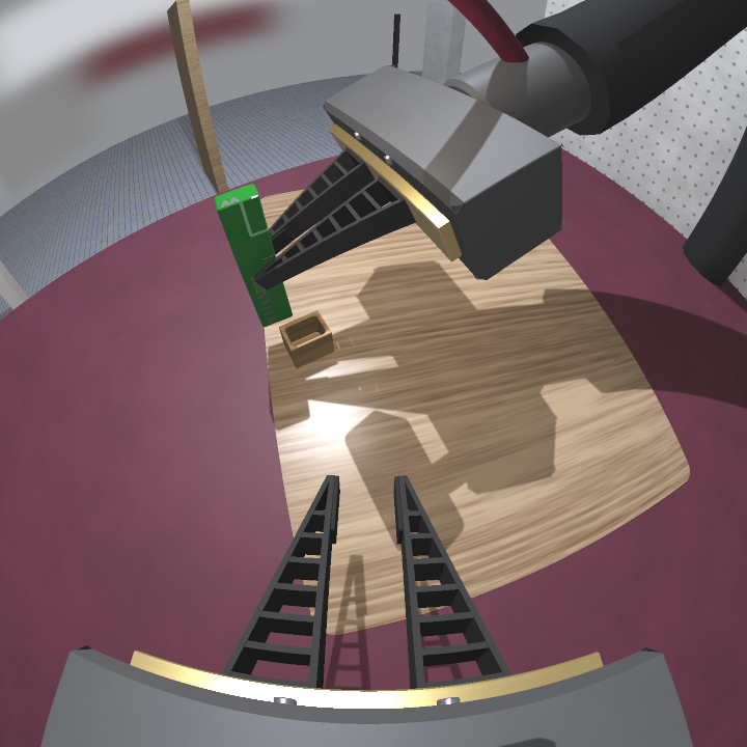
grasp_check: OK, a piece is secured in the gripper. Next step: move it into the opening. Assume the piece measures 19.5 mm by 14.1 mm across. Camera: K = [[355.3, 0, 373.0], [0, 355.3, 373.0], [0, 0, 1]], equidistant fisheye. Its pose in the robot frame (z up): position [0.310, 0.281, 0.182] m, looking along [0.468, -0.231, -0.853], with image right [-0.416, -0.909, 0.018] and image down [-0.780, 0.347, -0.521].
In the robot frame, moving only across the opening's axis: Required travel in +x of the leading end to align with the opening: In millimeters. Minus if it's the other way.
-16.0
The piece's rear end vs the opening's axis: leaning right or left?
left
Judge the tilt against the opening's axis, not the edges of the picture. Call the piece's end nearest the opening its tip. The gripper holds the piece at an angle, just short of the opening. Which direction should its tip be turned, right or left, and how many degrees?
Left, 2.1 degrees
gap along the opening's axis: 3.5 mm
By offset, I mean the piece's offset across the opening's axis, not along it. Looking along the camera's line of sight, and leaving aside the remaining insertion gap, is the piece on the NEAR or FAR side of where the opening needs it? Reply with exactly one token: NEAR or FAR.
FAR
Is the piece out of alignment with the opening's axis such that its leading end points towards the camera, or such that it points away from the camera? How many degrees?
away, 0.6 degrees
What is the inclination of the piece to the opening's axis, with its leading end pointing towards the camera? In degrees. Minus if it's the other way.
-0.6
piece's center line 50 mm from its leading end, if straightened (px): [257, 250]
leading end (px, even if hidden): [275, 314]
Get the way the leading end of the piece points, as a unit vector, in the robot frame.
[0.01, -0.04, -1.00]
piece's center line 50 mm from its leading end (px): [253, 252]
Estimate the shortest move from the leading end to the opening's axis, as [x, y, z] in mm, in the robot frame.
[-16.0, -13.4, 0.0]
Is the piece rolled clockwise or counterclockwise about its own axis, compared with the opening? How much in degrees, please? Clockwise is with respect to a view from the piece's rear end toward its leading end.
clockwise, 4.9 degrees
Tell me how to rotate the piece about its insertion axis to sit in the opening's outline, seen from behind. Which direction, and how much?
Counterclockwise, 4.9 degrees
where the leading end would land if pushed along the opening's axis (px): [276, 318]
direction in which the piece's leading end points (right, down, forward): [0.01, 0.50, 0.86]
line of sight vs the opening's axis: 39.7 degrees
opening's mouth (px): [304, 329]
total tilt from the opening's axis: 2.2 degrees
